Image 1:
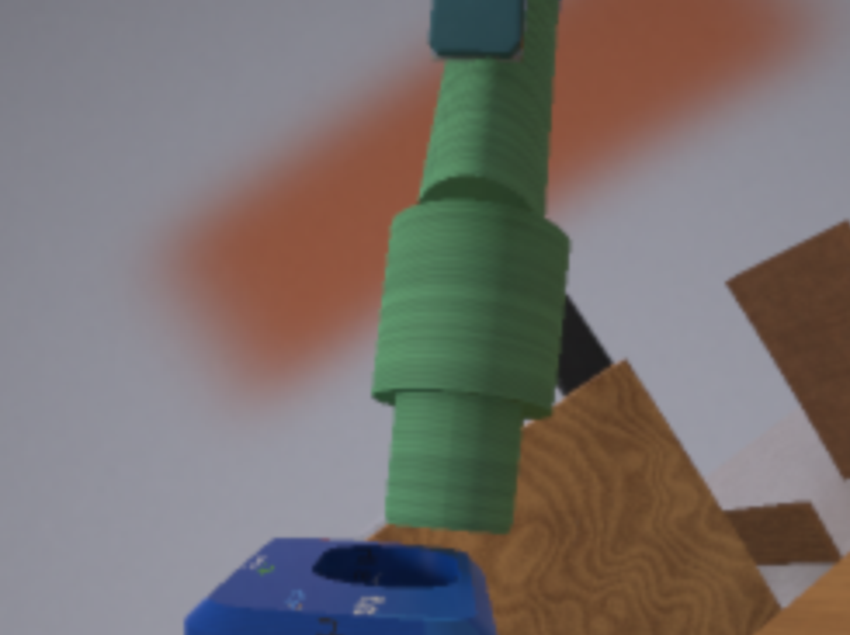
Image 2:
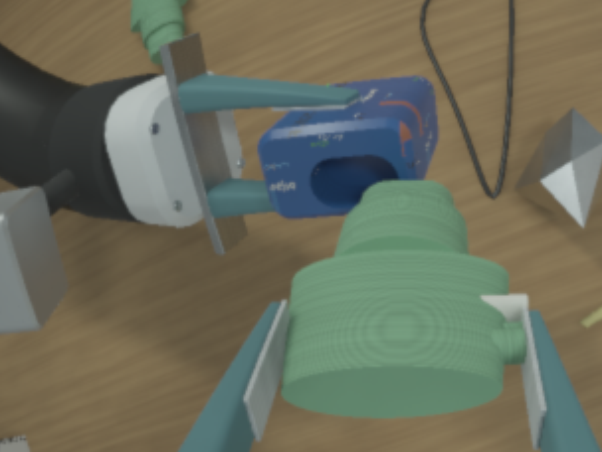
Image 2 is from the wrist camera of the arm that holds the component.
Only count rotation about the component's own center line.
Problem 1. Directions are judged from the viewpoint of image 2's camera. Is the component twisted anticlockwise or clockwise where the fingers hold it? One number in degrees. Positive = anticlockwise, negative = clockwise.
3
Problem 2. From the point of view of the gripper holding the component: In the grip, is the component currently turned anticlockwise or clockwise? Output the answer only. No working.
Anticlockwise
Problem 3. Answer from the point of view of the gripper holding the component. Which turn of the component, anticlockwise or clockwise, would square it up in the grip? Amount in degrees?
Clockwise, 3 degrees
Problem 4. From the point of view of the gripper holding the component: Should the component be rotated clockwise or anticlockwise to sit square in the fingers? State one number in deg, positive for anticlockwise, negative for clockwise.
-3
